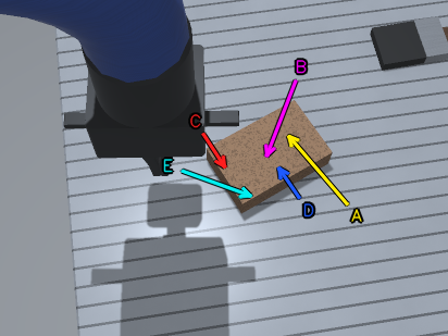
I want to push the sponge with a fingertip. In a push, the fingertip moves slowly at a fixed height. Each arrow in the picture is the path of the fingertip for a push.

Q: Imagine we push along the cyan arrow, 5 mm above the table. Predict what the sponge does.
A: It slides, and turns counterclockwise by about 25° (seen from above).
